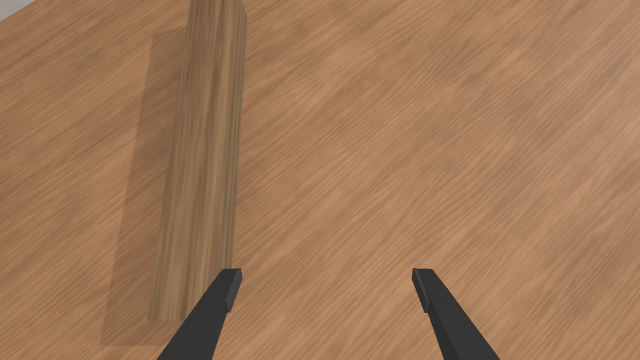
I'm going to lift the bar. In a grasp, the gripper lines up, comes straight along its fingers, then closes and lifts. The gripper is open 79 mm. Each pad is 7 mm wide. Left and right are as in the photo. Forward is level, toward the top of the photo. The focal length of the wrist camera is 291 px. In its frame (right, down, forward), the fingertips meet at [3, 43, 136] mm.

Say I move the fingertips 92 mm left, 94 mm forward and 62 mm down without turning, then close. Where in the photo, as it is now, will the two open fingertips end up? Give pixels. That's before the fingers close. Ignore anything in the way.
[154, 142] and [256, 141]

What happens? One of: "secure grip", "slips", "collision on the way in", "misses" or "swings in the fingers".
secure grip

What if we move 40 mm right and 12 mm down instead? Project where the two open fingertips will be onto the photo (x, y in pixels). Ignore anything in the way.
[326, 272] and [485, 272]

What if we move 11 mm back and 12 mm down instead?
[247, 296] and [407, 296]

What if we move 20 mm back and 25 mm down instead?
[252, 311] and [402, 311]
